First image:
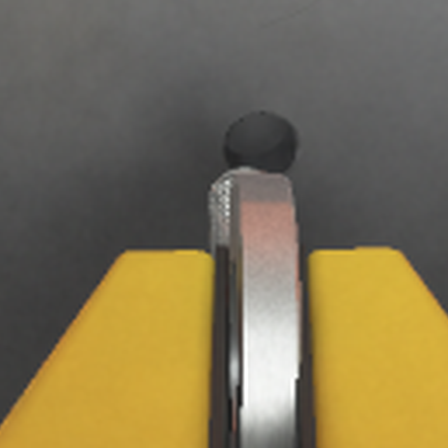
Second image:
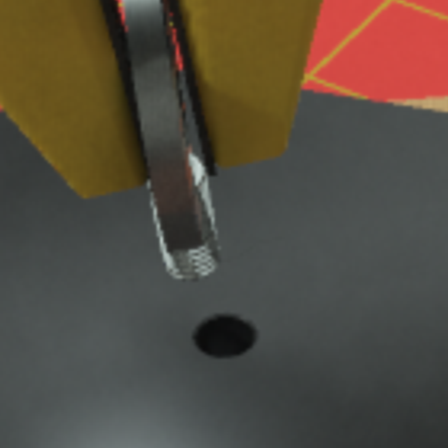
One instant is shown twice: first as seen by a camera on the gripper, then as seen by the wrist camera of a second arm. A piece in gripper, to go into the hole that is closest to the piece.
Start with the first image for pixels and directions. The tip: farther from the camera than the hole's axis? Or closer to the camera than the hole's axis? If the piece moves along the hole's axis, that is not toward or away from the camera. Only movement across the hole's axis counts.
closer

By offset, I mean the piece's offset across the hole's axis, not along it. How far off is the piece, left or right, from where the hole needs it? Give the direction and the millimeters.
2.6 mm left

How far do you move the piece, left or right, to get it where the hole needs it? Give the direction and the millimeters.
2.6 mm right

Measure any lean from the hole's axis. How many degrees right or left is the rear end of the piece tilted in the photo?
6° left.

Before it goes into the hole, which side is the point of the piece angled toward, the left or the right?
It's angled toward the right.

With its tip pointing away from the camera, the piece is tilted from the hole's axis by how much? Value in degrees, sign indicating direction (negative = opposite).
-7
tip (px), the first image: [244, 196]
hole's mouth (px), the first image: [261, 149]
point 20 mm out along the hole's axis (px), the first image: [292, 246]
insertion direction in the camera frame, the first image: [-0.12, -0.40, 0.91]
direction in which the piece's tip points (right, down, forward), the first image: [-0.05, -0.53, 0.85]
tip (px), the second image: [192, 260]
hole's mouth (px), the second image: [225, 335]
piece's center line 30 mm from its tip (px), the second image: [151, 41]
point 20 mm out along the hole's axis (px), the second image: [213, 192]
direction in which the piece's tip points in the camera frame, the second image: [0.02, 0.48, 0.88]
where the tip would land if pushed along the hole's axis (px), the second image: [199, 335]
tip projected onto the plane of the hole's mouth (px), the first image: [230, 146]

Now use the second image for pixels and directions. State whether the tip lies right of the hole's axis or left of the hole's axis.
left

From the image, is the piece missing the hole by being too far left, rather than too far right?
Yes

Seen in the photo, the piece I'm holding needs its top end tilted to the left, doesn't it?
No
